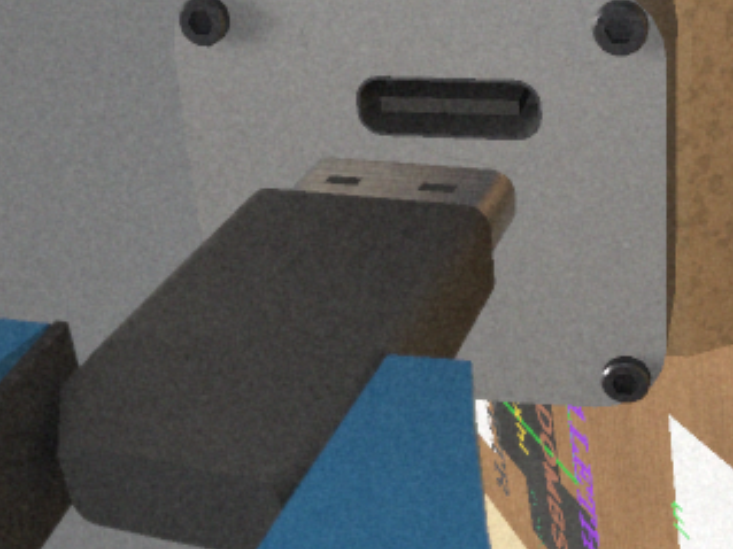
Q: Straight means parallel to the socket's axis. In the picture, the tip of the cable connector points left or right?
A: right

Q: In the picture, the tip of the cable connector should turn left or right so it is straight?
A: left

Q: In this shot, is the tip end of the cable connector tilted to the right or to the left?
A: It's tilted to the right.

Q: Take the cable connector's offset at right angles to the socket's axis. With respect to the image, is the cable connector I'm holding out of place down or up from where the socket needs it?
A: up

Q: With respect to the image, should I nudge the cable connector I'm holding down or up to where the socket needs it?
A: down

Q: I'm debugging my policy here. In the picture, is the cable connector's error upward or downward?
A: Upward

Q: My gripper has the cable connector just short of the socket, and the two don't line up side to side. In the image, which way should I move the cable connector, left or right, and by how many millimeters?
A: Left, 4 mm
